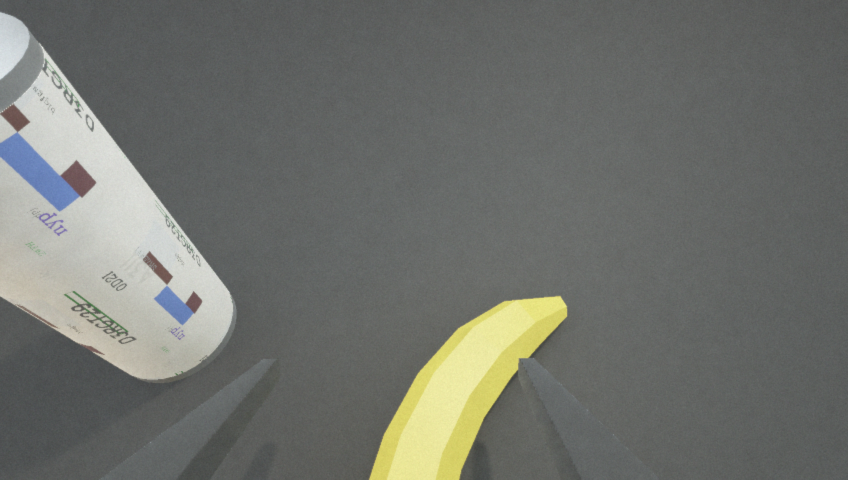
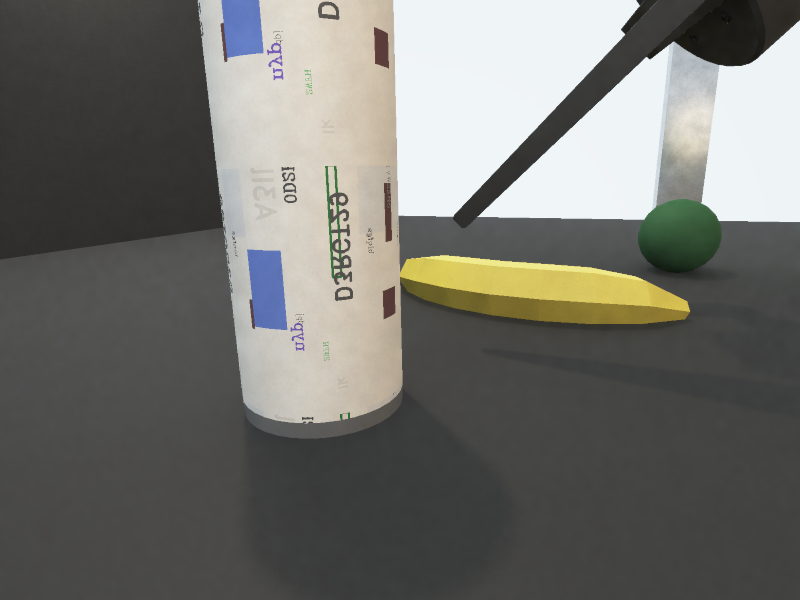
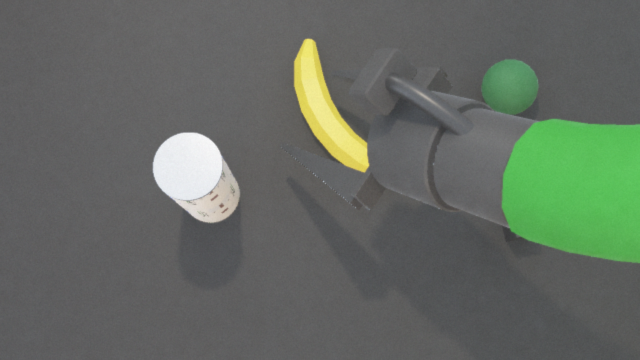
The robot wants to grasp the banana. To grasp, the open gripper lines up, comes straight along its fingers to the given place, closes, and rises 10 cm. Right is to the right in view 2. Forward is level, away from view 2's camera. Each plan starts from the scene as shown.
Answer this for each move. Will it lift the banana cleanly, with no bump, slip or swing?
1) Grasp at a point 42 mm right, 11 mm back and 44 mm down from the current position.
Yes.
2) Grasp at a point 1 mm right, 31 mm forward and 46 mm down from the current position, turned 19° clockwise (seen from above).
Yes.
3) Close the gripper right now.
No.
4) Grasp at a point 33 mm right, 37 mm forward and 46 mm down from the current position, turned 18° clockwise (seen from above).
No.
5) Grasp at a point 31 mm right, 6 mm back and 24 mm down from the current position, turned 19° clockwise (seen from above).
No.
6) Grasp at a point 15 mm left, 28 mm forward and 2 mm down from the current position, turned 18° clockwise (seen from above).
No.
